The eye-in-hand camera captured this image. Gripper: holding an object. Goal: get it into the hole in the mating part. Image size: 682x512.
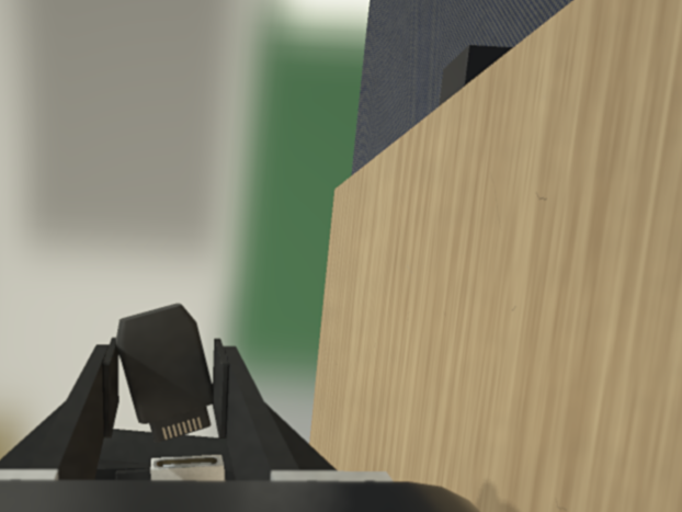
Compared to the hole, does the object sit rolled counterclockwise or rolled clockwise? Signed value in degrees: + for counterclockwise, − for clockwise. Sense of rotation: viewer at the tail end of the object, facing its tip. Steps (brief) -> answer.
Across its tip, its midline runs from (154, 441) to (210, 424)
Matched to the hole, that would run from (153, 439) to (211, 425)
So it's rolled about 9° counterclockwise
Answer: +9

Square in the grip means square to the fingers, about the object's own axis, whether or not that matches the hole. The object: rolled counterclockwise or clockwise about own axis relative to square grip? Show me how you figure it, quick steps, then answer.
Across its tip, its midline runs from (154, 441) to (210, 424)
Square in the fingers, that would run from (153, 439) to (211, 425)
So it's rolled about 9° counterclockwise
Answer: Counterclockwise

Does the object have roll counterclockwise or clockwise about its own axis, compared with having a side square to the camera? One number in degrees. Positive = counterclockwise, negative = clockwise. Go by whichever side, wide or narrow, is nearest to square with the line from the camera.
+5

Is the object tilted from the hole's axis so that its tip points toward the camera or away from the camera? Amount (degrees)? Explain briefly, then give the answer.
If it were straight, the object would be seen about 70° from end-on
It's seen about 71° from end-on
Its tail end leans 71 - 70 = 1° away from the camera, so its tip points toward the camera
Answer: 1° toward

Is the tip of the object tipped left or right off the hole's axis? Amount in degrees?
11° right

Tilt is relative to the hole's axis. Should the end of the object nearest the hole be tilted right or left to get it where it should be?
left
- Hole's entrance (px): (186, 462)
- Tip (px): (182, 432)
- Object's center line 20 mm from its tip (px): (165, 369)
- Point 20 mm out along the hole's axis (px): (183, 397)
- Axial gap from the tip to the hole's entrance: 8.3 mm
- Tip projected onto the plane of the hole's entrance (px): (184, 458)
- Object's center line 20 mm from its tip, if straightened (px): (179, 367)
